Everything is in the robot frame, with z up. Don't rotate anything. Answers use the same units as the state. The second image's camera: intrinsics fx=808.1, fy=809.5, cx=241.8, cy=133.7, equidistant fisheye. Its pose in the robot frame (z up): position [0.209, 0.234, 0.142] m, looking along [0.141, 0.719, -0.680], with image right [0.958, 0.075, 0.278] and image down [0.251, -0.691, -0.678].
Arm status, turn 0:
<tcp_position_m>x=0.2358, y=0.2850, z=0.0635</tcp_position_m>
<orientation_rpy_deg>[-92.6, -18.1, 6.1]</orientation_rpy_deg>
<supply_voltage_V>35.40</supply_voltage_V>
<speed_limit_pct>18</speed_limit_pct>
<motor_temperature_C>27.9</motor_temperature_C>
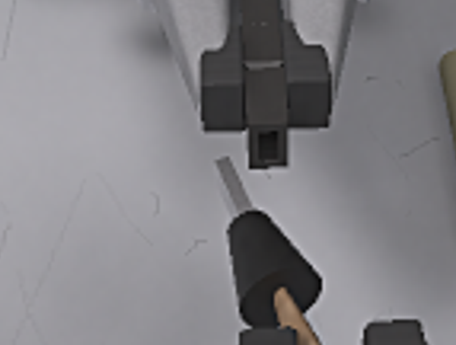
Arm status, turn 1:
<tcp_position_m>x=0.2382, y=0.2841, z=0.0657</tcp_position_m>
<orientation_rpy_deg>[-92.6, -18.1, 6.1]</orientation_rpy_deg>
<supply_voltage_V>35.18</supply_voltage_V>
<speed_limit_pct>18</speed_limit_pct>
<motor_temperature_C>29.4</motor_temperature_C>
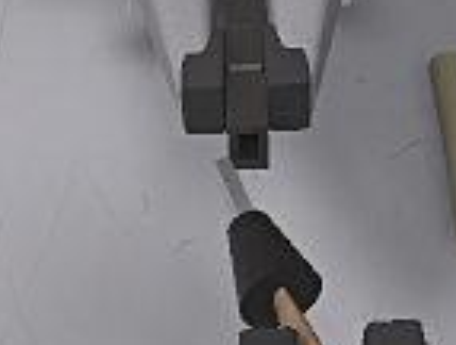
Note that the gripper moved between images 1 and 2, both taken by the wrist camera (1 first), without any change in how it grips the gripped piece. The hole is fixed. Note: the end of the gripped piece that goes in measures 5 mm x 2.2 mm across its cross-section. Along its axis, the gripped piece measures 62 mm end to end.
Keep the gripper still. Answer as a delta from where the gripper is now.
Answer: x=0.0000, y=0.0000, z=0.0000
